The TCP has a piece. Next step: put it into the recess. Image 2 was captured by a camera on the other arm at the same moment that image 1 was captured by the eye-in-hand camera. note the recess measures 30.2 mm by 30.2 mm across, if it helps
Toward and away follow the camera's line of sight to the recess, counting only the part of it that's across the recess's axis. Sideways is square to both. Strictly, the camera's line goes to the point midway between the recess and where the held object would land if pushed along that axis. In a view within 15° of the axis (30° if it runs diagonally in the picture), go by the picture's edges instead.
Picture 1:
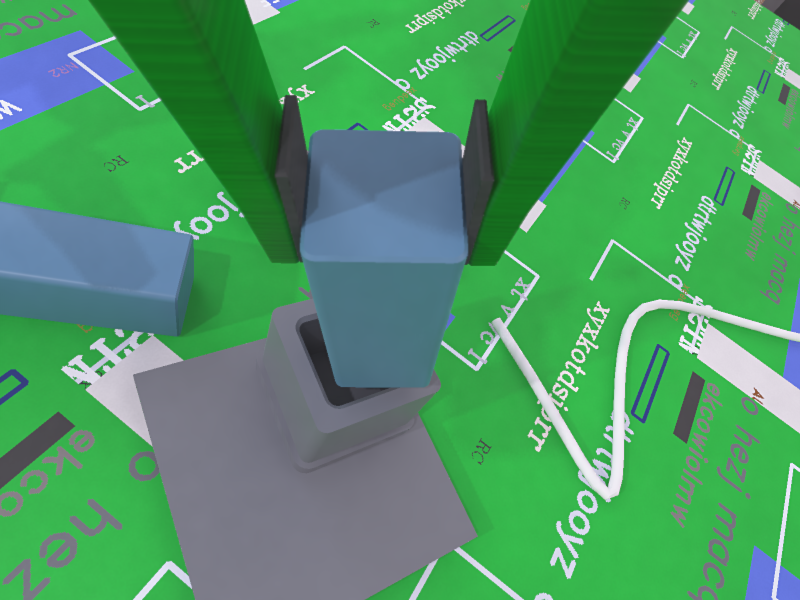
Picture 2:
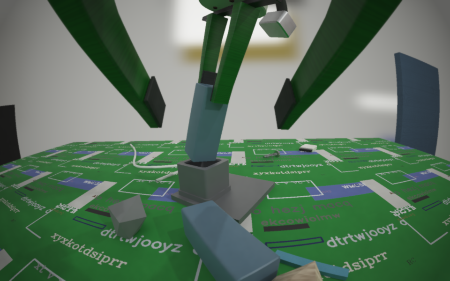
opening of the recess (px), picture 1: (357, 349)
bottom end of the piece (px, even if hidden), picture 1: (383, 343)
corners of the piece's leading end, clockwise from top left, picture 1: (341, 302), (425, 303), (427, 386), (337, 385)
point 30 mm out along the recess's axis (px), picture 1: (383, 302)
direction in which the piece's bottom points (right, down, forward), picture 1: [-0.03, 0.42, 0.91]
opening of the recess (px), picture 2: (202, 161)
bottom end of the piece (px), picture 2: (199, 155)
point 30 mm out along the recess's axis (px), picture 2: (201, 135)
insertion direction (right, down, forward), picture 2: [0.03, 0.98, 0.19]
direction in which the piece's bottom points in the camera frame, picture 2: [-0.22, 0.91, 0.34]
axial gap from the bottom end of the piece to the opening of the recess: 5 mm
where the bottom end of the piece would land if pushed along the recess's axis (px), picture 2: (200, 160)
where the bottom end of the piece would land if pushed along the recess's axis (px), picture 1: (378, 350)

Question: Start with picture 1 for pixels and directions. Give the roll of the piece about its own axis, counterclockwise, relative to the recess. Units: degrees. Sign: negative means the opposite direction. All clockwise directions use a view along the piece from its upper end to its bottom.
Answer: -25

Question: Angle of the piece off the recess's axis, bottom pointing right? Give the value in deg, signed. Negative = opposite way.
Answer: 11

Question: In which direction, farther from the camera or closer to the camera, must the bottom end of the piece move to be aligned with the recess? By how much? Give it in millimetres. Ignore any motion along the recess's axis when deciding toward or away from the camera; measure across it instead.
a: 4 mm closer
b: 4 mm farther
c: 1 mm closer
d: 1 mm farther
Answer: a

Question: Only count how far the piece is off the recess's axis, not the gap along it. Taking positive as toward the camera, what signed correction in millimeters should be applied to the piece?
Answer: +4 mm

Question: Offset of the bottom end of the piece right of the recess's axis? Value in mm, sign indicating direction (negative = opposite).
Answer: 6

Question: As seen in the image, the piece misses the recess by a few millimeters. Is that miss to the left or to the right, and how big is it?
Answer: To the right, 6 mm

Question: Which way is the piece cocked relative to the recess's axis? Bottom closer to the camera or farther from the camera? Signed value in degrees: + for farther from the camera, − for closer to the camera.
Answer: 13

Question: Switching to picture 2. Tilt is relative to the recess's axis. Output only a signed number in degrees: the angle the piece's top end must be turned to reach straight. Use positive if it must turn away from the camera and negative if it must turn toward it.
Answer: 12

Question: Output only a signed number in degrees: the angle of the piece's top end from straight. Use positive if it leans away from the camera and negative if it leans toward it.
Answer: -12

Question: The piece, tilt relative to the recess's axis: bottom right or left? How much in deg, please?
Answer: left, 13°

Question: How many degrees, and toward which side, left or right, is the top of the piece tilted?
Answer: 13 degrees, right
